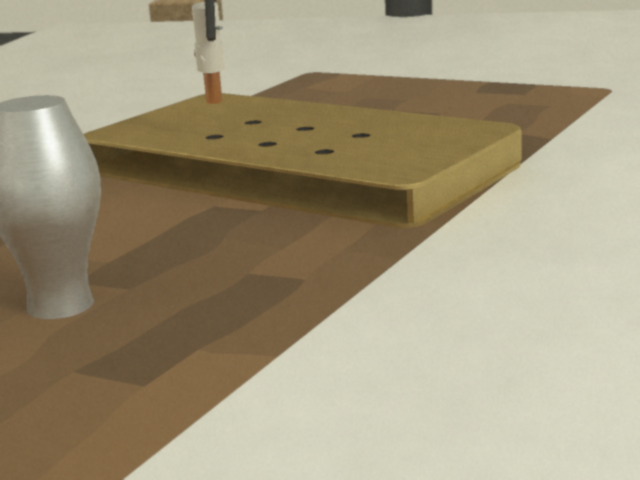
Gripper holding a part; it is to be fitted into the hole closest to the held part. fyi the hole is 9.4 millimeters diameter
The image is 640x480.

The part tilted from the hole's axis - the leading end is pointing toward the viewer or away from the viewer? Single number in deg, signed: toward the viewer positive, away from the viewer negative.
-8
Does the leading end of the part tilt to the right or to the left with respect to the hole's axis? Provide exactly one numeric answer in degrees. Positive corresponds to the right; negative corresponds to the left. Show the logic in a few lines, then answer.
Leading end at [214, 101]
30 mm back along its center line: [208, 42]
If it were straight, that would be at [208, 40]
The difference has a component of 0.2 px to the left
At about 2.07 px/mm, that's 0.2 / 2.07 = 0.1 mm
Its top leans asin(0.1 / 30) = 0° that way
Final answer: 0
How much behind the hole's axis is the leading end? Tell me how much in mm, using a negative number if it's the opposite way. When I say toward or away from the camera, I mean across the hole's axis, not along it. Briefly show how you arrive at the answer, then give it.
Leading end at [214, 101], hole at [214, 137]
Gap along the axis ≈ 18.6 mm
Pushed straight in, it lands at [217, 137]
Its miss has a component of 0.8 px toward the viewer
Scale that way ≈ 0.5 px/mm
Offset = 0.8 / 0.5 = 1.6 mm
Final answer: -1.6
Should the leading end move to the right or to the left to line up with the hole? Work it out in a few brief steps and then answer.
Leading end at [214, 101], hole at [214, 137]
Gap along the axis ≈ 18.6 mm
Pushed straight in, it lands at [217, 137]
Its miss has a component of 3.2 px to the right
Scale that way ≈ 2.0 px/mm
Offset = 3.2 / 2.0 = 1.6 mm
Final answer: Left
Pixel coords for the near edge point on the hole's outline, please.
[214, 139]
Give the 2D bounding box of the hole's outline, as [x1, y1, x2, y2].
[205, 134, 223, 139]
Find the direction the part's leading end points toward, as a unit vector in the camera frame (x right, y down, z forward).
[0.05, 0.88, 0.47]
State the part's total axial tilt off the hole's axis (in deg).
8
